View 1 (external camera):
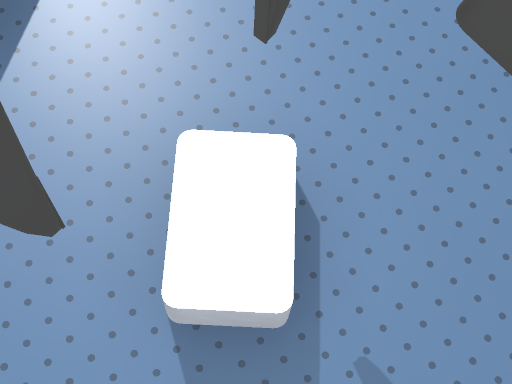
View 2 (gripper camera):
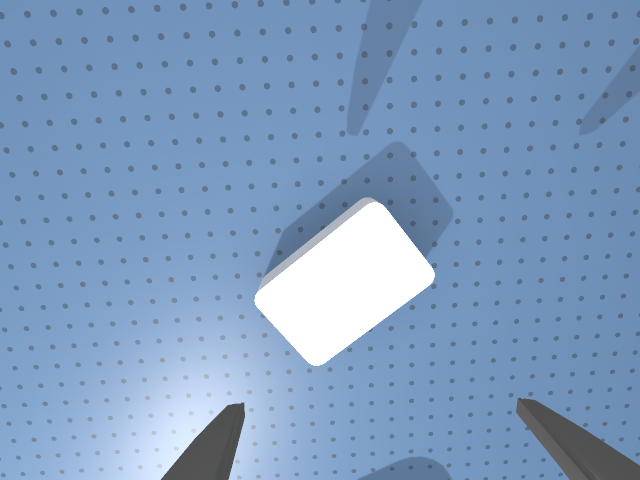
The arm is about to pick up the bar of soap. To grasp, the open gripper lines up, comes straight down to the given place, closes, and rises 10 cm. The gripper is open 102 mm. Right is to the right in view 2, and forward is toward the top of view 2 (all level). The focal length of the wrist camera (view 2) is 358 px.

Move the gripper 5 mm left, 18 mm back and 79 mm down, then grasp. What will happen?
It slips out as the fingers close.

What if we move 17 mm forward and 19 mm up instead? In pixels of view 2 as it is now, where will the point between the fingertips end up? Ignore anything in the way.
[394, 398]

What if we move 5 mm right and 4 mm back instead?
[395, 415]

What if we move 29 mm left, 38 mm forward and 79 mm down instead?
[306, 254]

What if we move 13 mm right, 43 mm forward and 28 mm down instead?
[404, 274]
